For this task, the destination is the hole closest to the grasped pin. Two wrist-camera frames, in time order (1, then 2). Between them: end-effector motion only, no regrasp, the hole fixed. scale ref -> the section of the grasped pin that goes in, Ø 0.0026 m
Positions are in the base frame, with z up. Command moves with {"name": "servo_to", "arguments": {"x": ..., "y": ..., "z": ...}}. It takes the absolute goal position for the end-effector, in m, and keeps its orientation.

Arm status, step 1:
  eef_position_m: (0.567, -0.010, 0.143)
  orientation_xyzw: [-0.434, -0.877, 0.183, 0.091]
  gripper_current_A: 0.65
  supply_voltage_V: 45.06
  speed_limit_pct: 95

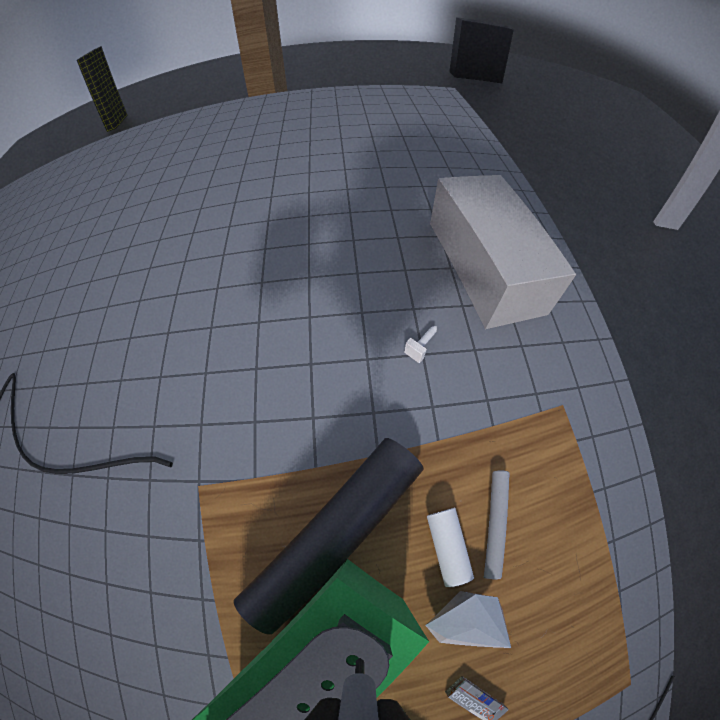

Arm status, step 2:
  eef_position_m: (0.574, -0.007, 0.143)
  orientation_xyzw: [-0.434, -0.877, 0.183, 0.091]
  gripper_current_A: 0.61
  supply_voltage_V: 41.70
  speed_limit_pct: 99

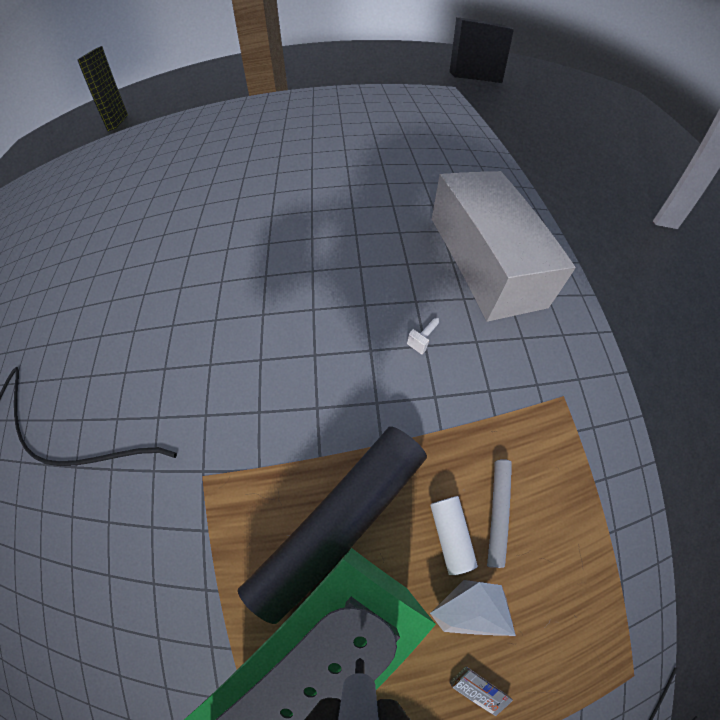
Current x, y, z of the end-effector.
(0.574, -0.007, 0.143)

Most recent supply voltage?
41.70 V
